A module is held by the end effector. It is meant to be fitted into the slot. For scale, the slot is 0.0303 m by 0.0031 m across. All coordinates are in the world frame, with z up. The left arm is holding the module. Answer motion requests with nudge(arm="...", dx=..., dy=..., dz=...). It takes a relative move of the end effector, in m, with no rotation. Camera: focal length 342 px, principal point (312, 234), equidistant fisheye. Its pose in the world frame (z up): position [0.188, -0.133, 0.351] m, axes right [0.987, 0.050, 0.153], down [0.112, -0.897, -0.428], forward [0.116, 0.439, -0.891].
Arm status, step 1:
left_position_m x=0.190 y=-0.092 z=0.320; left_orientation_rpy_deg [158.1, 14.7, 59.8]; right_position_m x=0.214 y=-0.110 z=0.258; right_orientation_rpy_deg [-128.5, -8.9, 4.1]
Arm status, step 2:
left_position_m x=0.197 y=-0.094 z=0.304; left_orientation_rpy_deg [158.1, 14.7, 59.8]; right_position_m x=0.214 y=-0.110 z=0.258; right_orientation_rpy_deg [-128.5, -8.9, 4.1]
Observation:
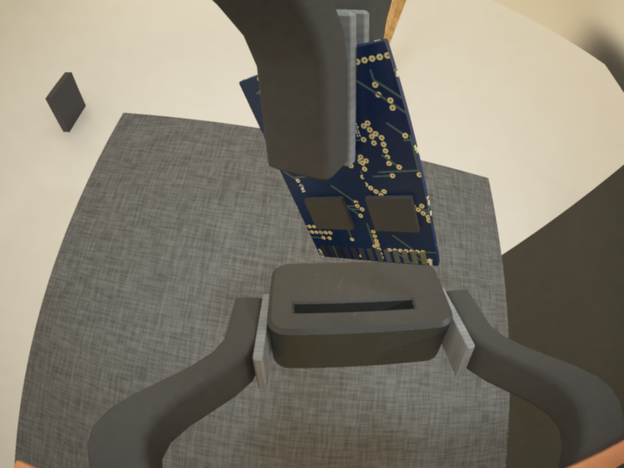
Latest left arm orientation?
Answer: [158.1, 14.7, 59.8]
